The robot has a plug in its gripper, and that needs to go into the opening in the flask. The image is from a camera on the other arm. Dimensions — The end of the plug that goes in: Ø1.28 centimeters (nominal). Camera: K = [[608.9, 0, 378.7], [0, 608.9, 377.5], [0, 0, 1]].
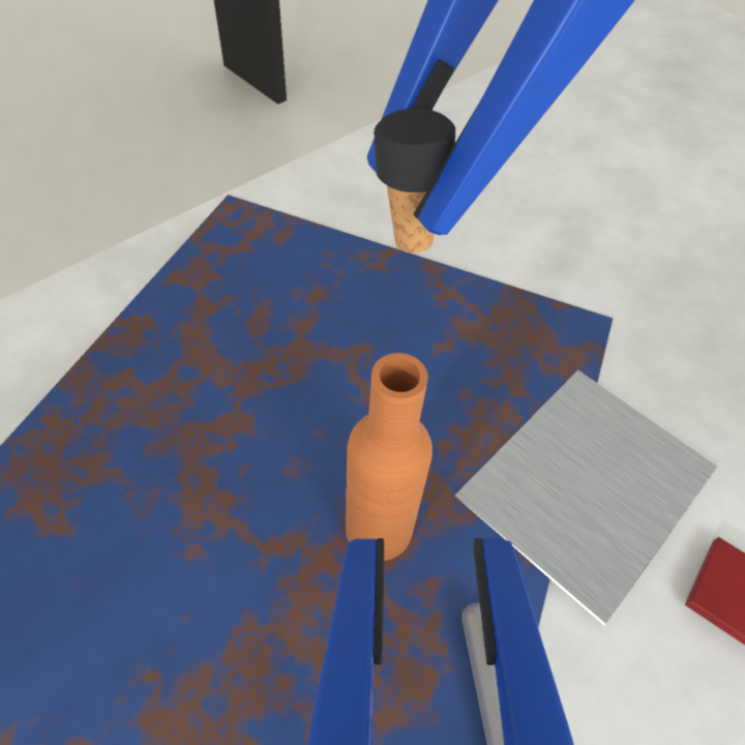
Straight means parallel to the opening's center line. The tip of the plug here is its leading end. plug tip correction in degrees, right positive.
-6
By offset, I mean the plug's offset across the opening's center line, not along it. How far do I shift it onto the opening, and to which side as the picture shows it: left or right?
1.0 mm to the right
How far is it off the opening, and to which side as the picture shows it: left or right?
1.0 mm to the left
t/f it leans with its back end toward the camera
false
